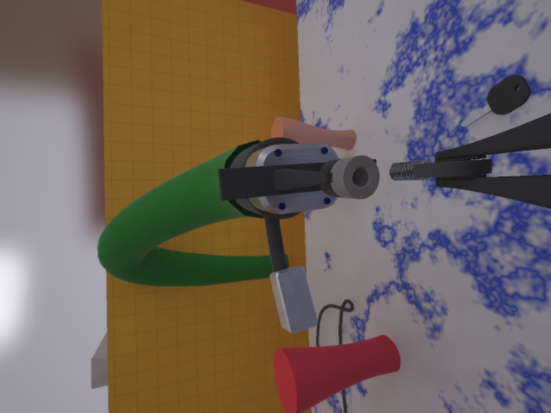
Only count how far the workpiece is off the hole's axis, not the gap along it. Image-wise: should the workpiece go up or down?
Down

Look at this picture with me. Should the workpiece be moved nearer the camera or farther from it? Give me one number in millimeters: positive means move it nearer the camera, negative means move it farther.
+8.4 mm

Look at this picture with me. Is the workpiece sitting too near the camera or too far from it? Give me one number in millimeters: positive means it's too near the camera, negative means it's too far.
-8.4 mm

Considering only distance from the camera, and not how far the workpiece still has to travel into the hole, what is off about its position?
It is too far from the camera

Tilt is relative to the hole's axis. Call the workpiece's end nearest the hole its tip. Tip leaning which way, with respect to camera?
Toward the camera.
